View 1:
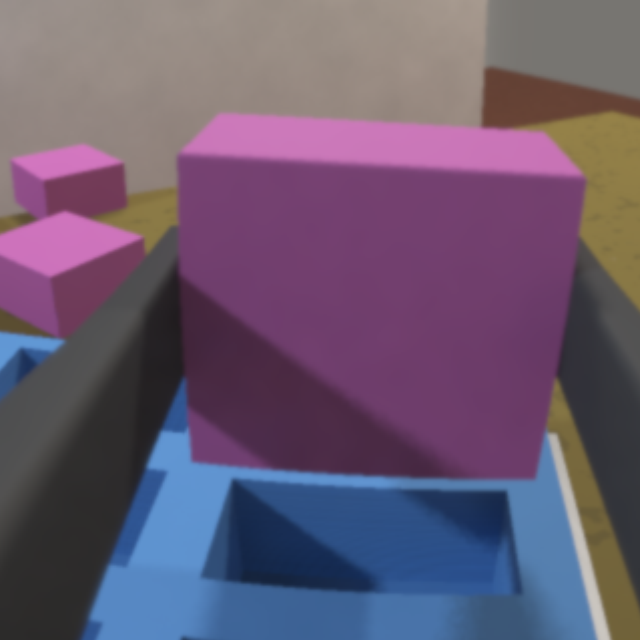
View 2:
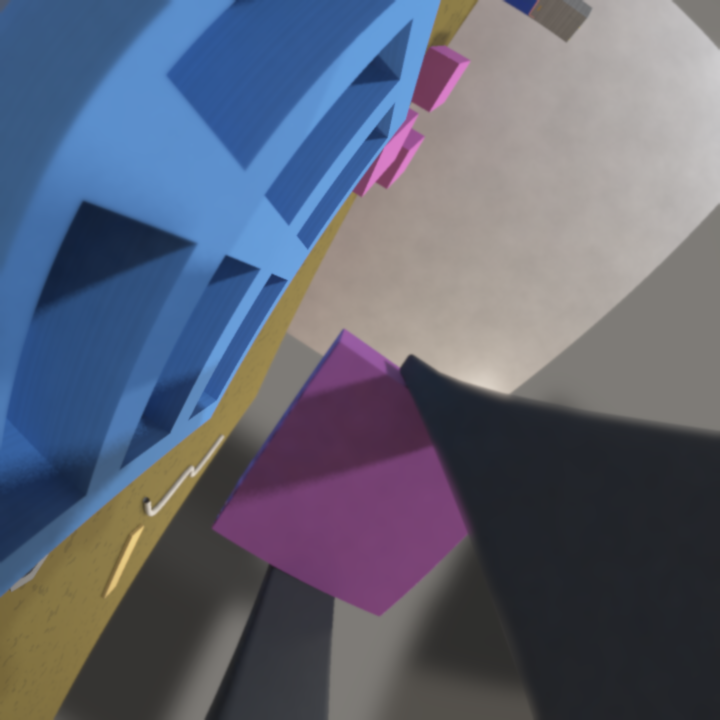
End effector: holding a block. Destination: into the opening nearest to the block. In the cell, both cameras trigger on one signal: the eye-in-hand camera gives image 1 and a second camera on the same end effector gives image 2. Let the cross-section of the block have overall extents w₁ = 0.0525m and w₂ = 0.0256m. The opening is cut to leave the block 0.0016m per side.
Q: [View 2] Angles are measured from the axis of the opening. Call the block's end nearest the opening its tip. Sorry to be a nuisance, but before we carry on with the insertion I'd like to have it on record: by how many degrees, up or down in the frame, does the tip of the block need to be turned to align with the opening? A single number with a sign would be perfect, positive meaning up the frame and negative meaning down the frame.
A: -2°
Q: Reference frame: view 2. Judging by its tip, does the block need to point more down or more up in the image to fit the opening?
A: down
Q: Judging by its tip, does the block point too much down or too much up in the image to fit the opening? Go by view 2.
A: up
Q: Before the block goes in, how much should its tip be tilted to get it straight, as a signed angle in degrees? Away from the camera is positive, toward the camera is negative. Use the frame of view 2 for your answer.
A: +2°
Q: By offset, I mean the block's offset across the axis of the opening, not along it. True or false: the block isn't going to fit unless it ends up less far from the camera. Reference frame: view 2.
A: False
